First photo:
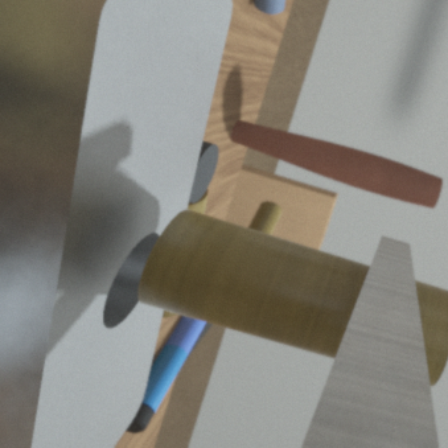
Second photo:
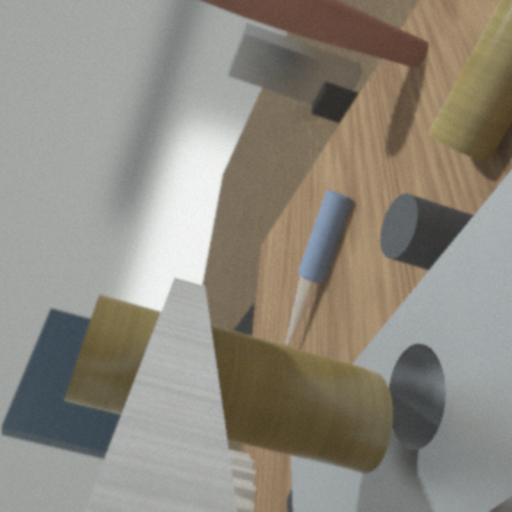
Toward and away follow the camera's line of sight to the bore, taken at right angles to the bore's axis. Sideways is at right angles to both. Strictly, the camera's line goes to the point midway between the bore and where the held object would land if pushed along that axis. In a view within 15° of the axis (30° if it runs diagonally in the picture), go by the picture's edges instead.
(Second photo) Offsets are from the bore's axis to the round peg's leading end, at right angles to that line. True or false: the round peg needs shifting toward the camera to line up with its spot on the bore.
True
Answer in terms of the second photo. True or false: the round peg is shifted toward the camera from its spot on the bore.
False
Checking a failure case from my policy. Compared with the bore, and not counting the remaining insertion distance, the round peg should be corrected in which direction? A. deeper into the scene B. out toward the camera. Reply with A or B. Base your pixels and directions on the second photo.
B
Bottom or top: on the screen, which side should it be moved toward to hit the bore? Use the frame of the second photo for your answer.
top
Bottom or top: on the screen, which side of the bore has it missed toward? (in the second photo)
bottom
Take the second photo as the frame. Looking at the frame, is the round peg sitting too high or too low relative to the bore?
Too low
